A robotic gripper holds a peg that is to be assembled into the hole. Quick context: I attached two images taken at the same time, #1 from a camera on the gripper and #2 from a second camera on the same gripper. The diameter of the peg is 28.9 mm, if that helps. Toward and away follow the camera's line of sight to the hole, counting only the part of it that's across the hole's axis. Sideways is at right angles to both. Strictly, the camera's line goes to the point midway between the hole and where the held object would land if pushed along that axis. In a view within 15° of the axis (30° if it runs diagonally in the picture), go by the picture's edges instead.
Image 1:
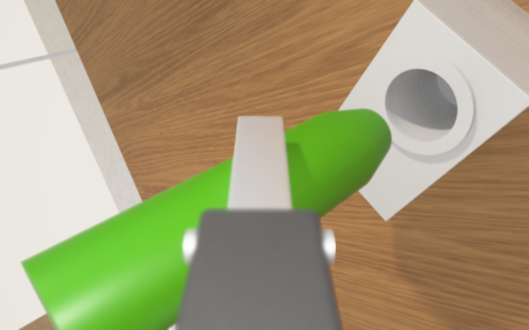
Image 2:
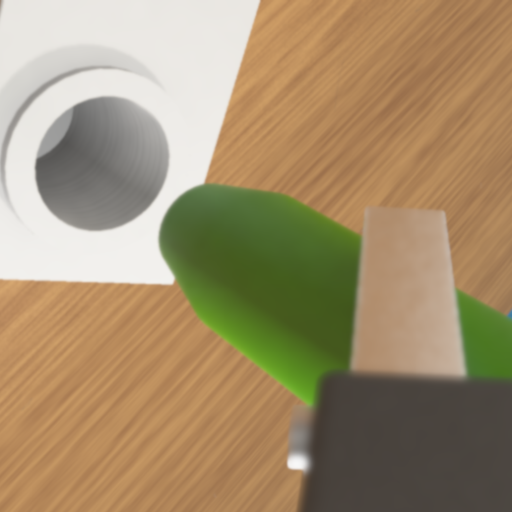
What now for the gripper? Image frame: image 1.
It's lined up and straight, so slide it straight in.
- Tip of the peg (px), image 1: [367, 134]
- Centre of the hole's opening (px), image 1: [418, 106]
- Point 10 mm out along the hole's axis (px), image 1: [406, 114]
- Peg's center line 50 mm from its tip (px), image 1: [269, 193]
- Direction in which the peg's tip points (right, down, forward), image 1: [0.72, -0.39, 0.57]
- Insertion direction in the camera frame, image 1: [0.73, -0.39, 0.57]
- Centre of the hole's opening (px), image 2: [107, 166]
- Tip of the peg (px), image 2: [202, 229]
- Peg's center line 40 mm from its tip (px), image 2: [336, 318]
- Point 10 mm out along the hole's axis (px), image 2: [130, 181]
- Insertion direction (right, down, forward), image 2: [-0.73, -0.43, 0.53]
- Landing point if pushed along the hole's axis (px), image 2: [109, 169]
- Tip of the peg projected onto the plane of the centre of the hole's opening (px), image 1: [418, 104]
